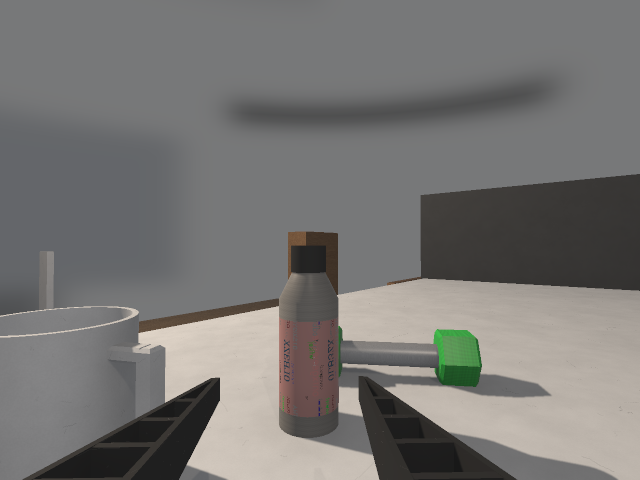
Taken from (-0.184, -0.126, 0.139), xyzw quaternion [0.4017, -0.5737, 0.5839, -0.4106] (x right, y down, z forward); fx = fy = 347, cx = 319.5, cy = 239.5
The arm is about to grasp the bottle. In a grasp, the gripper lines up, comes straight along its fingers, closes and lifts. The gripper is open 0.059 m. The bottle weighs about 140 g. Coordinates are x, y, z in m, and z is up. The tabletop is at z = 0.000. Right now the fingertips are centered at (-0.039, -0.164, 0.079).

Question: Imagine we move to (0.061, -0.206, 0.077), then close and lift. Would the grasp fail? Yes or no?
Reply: Yes

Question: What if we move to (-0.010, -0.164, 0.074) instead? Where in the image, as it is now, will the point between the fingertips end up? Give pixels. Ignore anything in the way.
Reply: (275, 375)

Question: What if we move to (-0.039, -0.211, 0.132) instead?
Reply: (385, 261)

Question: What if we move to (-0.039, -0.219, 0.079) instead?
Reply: (399, 372)

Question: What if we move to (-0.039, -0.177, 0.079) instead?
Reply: (318, 382)
